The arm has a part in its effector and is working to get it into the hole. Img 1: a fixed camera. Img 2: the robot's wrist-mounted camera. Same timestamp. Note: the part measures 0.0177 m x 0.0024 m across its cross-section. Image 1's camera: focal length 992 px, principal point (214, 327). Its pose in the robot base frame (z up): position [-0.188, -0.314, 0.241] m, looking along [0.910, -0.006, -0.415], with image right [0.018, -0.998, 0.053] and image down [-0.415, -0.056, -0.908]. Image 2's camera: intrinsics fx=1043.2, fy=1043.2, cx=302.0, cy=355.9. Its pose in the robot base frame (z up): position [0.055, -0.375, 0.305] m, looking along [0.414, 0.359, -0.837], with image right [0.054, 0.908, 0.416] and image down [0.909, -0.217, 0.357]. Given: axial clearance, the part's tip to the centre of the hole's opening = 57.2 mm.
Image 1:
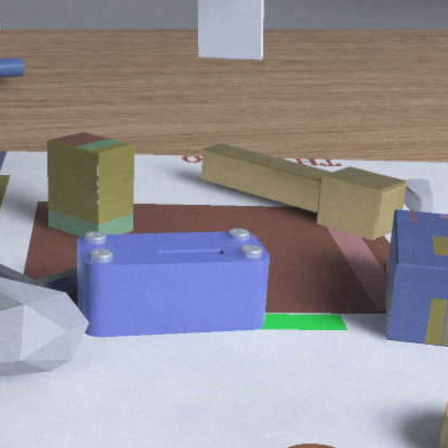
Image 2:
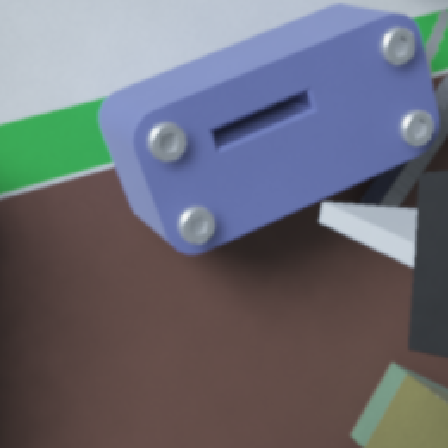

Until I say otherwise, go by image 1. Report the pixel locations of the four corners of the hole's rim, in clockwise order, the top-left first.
(160, 251), (220, 249), (222, 253), (161, 254)
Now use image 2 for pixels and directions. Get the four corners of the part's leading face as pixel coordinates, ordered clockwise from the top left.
(322, 201), (441, 211), (437, 229), (318, 221)
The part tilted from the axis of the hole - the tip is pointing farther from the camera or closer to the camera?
closer
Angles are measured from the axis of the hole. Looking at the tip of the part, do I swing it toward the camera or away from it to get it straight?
Away
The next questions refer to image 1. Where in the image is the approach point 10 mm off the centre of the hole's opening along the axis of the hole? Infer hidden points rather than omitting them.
(192, 220)
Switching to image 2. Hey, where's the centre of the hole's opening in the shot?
(264, 120)
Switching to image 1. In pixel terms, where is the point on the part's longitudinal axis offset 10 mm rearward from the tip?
(230, 20)
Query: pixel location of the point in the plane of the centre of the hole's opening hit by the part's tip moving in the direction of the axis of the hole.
(219, 252)
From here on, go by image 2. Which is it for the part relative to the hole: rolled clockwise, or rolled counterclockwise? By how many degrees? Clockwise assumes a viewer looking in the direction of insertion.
28° clockwise
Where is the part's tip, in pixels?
(382, 216)
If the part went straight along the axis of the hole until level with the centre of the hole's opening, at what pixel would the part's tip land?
(220, 133)
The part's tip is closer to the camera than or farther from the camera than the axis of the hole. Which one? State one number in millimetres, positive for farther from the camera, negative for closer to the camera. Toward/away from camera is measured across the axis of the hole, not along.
-6
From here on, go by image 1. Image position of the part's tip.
(230, 58)
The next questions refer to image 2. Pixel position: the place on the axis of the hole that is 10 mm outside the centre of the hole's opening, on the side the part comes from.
(288, 130)
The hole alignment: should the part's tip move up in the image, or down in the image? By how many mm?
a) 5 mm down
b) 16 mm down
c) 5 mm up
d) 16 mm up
c
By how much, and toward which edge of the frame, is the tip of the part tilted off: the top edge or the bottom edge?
2° toward the bottom edge
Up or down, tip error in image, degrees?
Down 2°
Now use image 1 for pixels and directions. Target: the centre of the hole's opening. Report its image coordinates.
(191, 252)
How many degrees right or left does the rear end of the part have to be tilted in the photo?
3° right.
